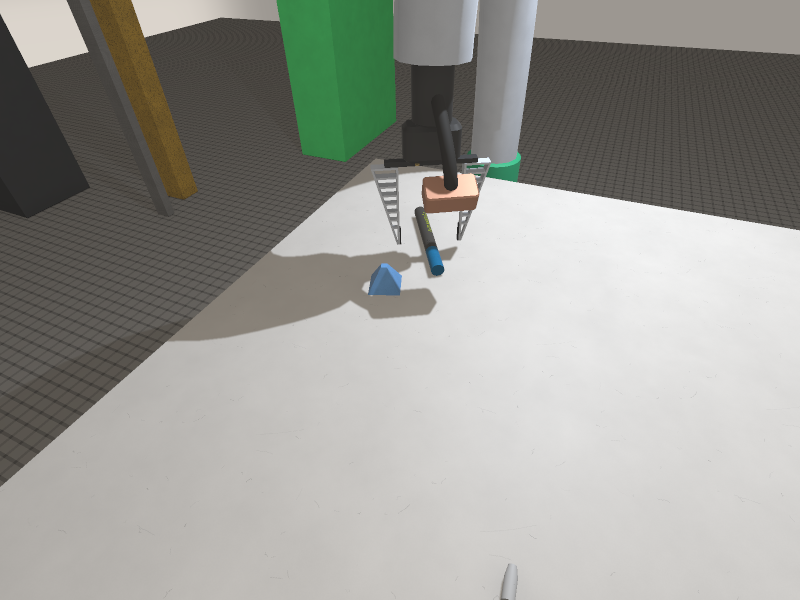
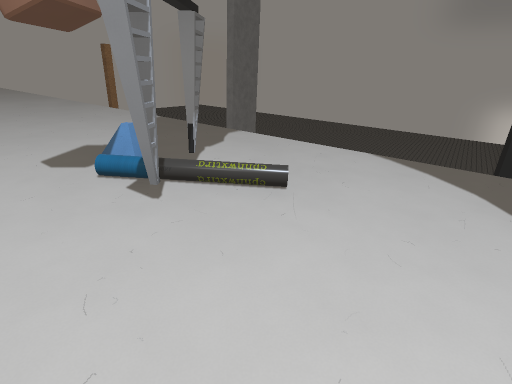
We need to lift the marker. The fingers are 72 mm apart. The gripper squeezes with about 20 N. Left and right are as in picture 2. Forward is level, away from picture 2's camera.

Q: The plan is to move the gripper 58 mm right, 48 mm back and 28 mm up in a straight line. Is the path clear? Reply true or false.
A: true
